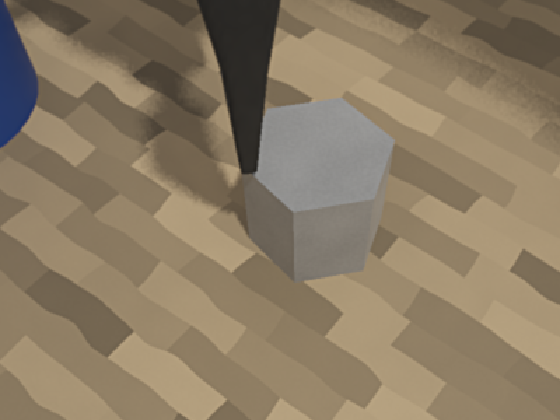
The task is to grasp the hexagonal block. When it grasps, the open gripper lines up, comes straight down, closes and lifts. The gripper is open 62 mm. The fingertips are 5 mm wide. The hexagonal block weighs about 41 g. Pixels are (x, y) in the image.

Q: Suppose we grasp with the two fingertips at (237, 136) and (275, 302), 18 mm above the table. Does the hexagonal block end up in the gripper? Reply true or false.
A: false
